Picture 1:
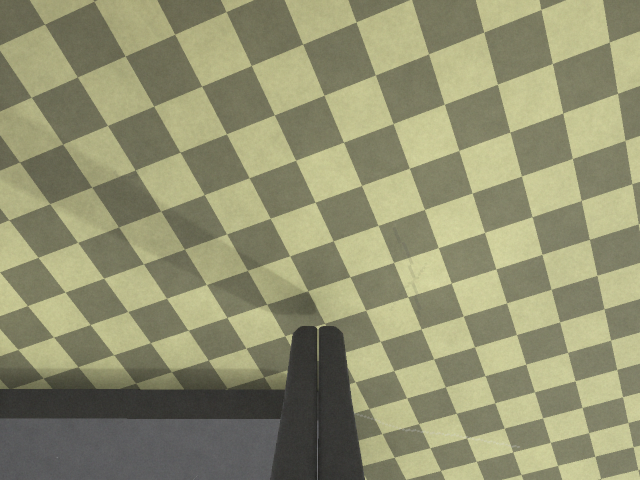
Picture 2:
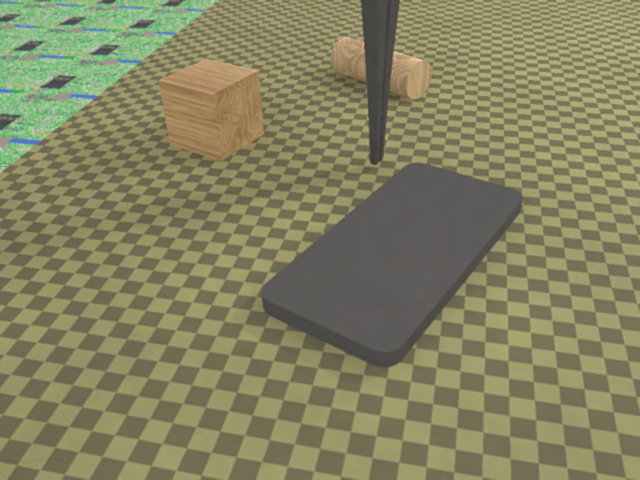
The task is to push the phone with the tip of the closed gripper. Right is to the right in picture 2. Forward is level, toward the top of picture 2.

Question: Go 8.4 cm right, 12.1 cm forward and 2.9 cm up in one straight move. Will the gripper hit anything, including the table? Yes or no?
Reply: No
